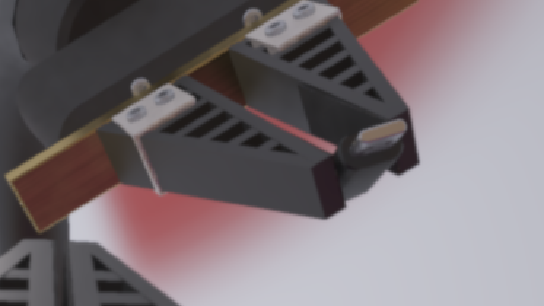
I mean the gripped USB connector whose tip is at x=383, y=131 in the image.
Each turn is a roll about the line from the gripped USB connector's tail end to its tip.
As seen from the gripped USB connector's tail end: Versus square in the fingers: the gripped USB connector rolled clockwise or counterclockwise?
counterclockwise
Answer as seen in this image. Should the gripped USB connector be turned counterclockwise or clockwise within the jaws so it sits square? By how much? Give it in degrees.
counterclockwise, 15.3 deg
